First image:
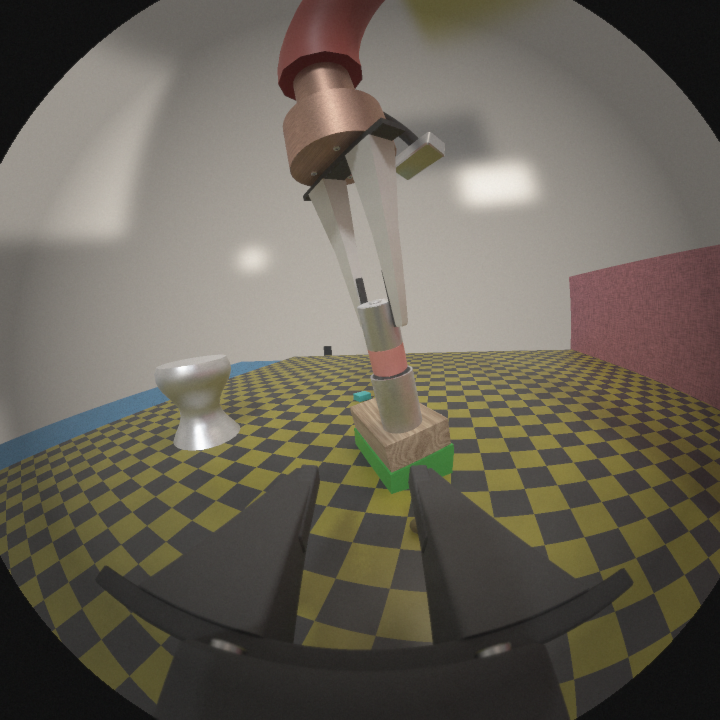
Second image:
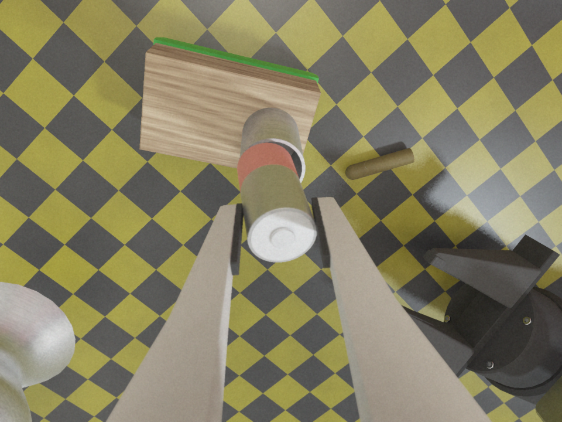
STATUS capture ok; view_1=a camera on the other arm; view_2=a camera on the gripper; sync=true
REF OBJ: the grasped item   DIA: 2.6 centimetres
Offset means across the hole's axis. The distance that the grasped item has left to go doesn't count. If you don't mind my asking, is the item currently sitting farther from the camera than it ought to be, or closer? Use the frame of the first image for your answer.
farther

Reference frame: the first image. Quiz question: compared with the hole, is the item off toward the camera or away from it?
Away from it

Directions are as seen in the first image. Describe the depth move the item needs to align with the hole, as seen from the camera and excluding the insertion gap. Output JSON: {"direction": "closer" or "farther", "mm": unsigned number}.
{"direction": "closer", "mm": 3.7}

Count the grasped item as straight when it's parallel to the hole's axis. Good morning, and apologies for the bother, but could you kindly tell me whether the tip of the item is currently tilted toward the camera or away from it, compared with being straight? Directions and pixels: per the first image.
Away
